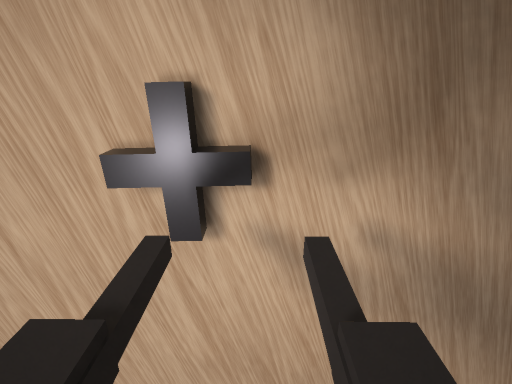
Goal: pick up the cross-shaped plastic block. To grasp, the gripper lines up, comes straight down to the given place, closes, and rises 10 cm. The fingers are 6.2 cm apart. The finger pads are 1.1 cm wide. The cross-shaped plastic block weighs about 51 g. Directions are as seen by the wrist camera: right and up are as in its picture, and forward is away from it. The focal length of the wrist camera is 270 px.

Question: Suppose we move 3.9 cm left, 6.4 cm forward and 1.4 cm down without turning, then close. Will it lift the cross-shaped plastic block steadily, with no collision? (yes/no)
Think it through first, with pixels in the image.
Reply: Open fingertips: (144, 247) and (232, 248)
Their height above the table: 0.7 cm
Way in: clear.
Between the pads: nothing. They close 0.6 cm to the side of it.
Answer: no
